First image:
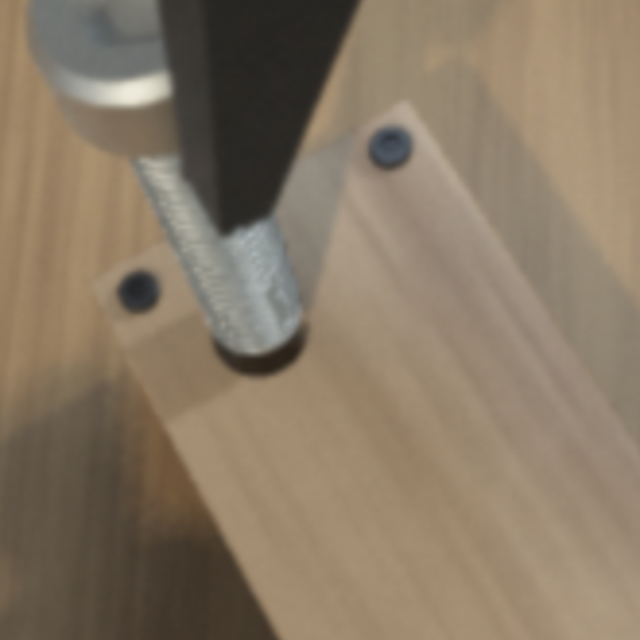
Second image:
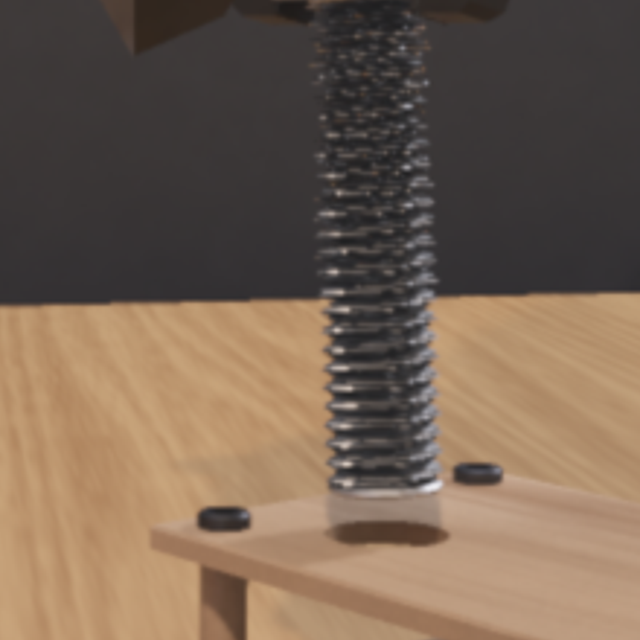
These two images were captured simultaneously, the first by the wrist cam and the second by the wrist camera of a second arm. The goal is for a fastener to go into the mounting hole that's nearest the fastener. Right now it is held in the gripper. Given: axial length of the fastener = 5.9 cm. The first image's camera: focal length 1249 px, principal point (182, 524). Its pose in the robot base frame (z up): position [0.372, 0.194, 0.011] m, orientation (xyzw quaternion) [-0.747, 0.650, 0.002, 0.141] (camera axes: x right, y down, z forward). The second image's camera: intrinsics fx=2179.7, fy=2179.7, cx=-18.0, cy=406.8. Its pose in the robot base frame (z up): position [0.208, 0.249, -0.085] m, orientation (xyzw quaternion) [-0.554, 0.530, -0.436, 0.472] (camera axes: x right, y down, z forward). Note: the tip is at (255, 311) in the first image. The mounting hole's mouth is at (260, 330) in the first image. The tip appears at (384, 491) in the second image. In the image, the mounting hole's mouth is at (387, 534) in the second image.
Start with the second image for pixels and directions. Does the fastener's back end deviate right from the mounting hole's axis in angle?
no
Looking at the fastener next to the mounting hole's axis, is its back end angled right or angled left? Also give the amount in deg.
left, 3°
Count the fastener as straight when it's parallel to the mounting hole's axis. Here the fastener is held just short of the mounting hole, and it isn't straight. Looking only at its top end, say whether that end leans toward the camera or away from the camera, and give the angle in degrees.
Away from the camera, 3°
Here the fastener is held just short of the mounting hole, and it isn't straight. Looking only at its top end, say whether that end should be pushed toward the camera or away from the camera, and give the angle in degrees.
Toward the camera, 3°
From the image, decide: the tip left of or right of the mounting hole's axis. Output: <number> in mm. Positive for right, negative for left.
-0.3
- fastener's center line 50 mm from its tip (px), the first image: (158, 63)
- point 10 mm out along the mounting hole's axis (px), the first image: (249, 300)
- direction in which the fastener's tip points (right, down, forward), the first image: [0.22, 0.26, 0.94]
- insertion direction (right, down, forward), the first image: [0.19, 0.21, 0.96]
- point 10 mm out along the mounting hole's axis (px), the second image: (388, 437)
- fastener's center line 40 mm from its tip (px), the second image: (370, 94)
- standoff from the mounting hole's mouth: 4.3 mm
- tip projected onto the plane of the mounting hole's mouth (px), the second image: (384, 532)
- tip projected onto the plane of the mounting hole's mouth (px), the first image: (259, 323)
